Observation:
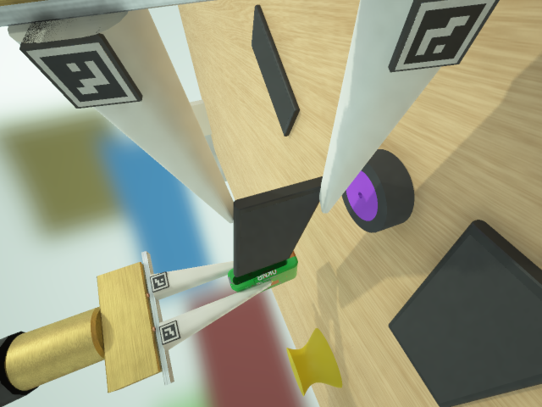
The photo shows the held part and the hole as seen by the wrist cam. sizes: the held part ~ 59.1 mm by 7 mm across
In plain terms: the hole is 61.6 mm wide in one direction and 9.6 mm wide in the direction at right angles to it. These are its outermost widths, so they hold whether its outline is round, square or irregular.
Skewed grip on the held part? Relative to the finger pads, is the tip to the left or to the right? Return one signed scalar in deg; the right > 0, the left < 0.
-11
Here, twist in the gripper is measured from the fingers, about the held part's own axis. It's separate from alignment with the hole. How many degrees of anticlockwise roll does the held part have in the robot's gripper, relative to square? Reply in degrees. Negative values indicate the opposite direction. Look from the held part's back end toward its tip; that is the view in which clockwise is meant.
17
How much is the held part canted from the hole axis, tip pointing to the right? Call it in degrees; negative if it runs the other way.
-11
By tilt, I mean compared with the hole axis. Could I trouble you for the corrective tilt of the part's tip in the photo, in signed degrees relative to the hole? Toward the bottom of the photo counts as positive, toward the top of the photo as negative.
-5°
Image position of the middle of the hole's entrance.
[260, 270]
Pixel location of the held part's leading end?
[262, 264]
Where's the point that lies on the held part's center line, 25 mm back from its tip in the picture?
[264, 256]
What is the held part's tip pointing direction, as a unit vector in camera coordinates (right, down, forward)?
[-0.12, 0.50, 0.86]
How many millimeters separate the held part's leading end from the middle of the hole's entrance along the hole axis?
Unclear from nearly end-on: roughly 11 to 42 mm. A look from the side would help.
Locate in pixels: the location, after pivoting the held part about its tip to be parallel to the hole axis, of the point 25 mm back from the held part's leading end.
[259, 258]
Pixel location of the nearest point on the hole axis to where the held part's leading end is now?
[258, 266]
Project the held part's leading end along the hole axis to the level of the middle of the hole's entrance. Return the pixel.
[264, 269]
